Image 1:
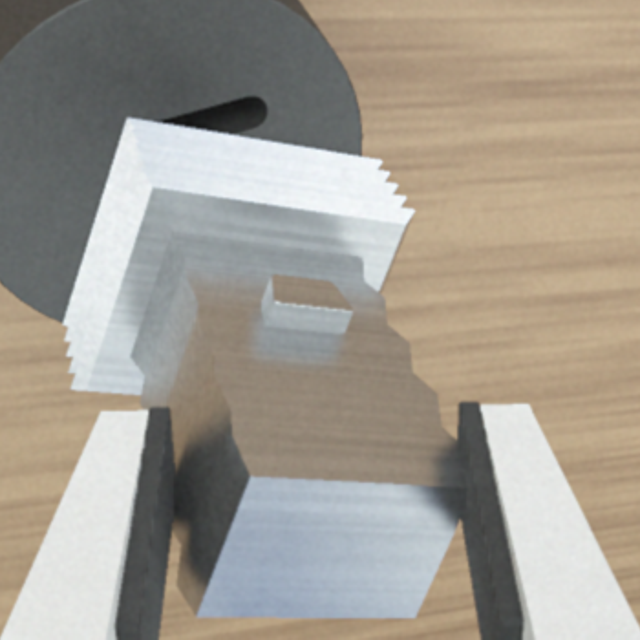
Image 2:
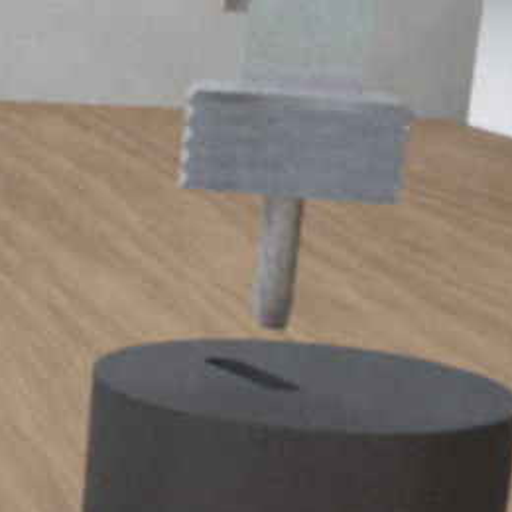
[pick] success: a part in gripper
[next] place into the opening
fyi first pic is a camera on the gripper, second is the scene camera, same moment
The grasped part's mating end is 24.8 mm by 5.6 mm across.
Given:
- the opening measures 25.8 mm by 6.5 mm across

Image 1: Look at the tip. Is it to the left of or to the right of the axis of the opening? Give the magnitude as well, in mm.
left, 1.9 mm
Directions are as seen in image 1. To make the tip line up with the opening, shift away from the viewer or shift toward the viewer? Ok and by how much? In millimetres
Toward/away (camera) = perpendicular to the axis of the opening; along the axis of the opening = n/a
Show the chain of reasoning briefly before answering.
Image 1: tip at (196, 165), opening at (195, 128)
Image 2: tip at (270, 319), opening at (251, 373)
Let g be the gap along the axis, d the offset away from image 1's camera, and s the offset to the right in image 1
s ≈ -1.9 mm
In image 1 it looks 5.7 mm out along the axis: 0.5 g + 0.87 d + 0.01 s = 5.7
In image 2 it looks 9.1 mm out along the axis: 0.98 g + 0.12 d + 0.16 s = 9.1
Solving: g = 9.5 mm, d = 1.1 mm
Answer: toward, 1.1 mm
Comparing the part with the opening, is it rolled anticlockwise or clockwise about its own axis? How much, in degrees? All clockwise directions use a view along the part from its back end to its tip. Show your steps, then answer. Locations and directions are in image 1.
Across its tip, its midline runs from (137, 155) to (253, 174)
Matched to the opening, that would run from (136, 182) to (255, 147)
So it's rolled about 29° clockwise
Answer: clockwise, 29°
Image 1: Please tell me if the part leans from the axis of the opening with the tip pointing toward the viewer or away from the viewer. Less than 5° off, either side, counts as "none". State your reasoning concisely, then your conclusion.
Tip at (196, 165)
50 mm back along its center line: (272, 372)
If it were straight, that would be at (265, 367)
The difference has a component of 7.2 px away from the viewer
At about 6.31 px/mm, that's 7.2 / 6.31 = 1.1 mm
Its back end leans asin(1.1 / 50) = 1° that way, so its tip points toward the viewer
Answer: none
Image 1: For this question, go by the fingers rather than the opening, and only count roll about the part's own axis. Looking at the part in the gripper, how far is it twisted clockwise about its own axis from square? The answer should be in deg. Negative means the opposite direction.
20
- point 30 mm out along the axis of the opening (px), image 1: (230, 224)
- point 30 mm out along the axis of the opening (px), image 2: (270, 192)
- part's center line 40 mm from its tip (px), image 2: (298, 70)
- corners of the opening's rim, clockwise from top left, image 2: (197, 358), (231, 357), (309, 389), (274, 391)
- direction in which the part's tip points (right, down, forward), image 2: [-0.07, 0.96, 0.29]
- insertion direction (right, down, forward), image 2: [-0.05, 0.95, 0.31]
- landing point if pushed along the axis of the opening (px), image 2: (264, 375)
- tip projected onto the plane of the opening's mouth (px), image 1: (187, 137)
